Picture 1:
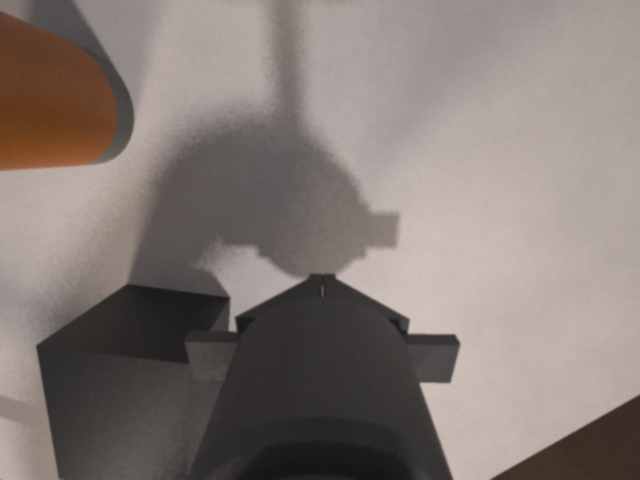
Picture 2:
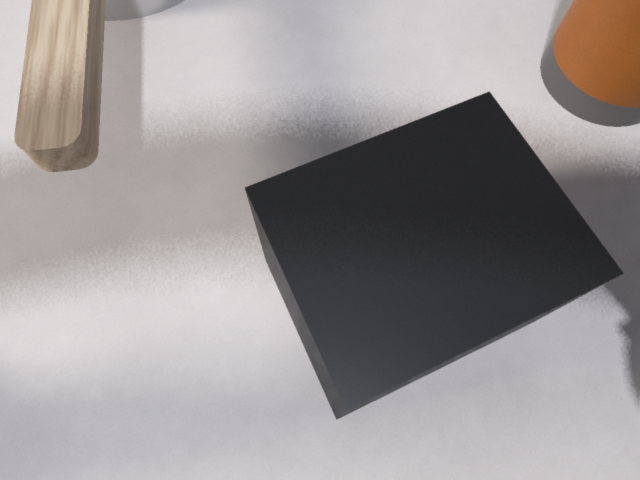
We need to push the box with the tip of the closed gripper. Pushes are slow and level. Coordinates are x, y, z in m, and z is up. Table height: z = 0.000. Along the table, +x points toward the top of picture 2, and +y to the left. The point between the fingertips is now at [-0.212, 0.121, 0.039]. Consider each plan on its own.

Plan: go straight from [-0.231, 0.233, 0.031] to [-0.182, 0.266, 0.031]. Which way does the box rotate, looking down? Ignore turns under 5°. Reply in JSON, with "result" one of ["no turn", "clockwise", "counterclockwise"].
{"result": "clockwise"}

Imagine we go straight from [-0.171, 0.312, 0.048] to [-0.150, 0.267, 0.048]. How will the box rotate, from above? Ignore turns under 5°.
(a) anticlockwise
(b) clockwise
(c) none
b

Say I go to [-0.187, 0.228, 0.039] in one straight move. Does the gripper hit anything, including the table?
Yes

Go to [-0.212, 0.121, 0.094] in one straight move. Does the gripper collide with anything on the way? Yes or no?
No

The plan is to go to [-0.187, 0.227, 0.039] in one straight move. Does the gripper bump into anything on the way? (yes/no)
yes
